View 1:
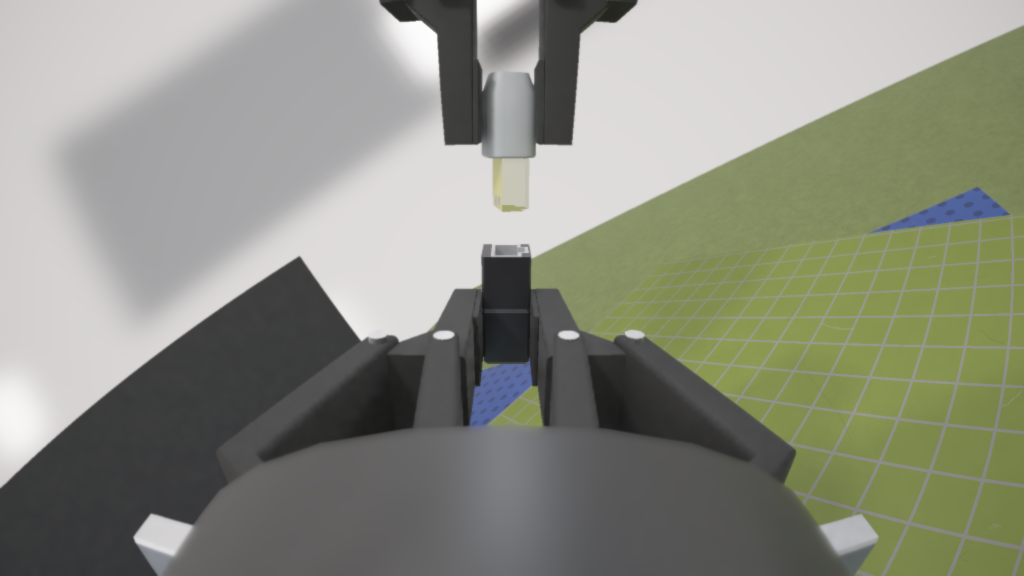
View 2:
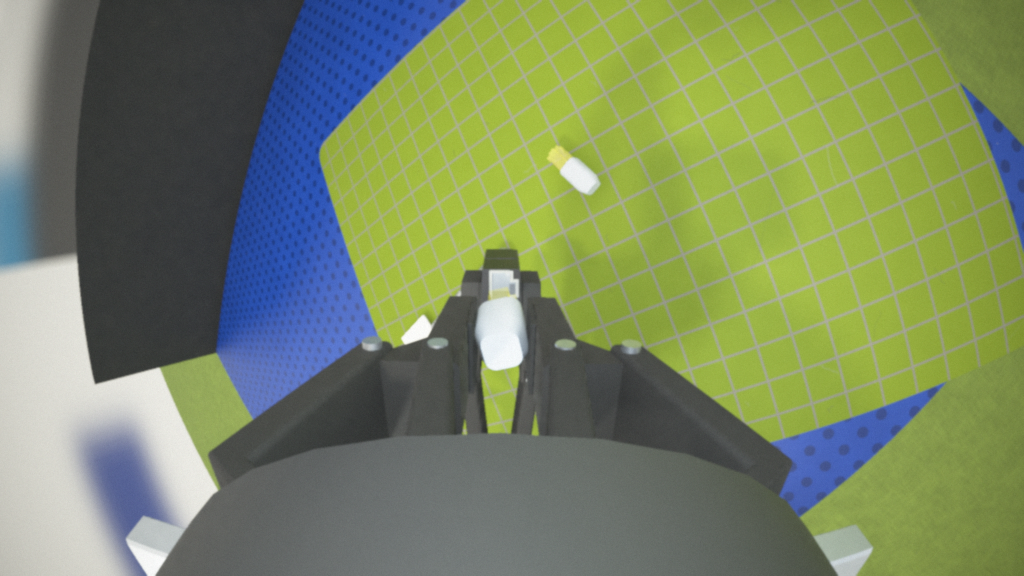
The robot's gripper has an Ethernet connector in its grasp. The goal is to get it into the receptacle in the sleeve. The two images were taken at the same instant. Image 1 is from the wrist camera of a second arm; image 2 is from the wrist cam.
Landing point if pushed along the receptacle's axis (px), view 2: [502, 292]
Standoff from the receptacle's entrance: 13.1 mm
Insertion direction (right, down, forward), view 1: [0.00, 0.93, 0.36]

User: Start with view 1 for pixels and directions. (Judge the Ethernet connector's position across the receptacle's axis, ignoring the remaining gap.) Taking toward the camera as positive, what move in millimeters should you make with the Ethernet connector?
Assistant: -1.6 mm
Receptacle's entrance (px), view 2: [500, 288]
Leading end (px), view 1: [508, 208]
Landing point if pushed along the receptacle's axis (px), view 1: [508, 251]
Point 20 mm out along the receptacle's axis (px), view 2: [500, 306]

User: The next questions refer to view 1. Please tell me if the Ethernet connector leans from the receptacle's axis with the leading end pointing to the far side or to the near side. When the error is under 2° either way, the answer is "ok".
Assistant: ok
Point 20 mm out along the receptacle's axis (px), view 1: [506, 184]
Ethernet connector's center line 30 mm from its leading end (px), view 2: [501, 338]
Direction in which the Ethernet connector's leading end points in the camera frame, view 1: [0.00, 0.93, 0.36]
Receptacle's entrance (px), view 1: [506, 250]
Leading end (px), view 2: [502, 303]

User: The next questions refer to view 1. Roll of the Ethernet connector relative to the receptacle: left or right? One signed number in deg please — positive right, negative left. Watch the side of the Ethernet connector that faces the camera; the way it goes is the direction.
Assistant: +14

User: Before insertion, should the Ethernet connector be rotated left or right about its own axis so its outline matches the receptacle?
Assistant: Left

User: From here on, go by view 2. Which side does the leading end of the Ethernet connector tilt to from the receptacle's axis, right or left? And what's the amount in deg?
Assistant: 0°
